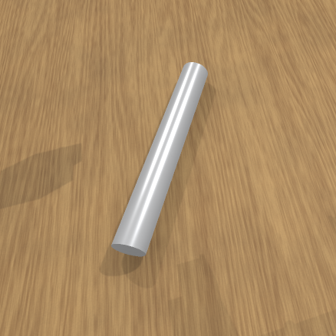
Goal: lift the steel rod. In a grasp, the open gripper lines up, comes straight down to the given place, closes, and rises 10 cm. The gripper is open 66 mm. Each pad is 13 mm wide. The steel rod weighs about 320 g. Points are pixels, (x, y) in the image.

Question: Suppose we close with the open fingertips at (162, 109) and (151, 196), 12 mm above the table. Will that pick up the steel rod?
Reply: No
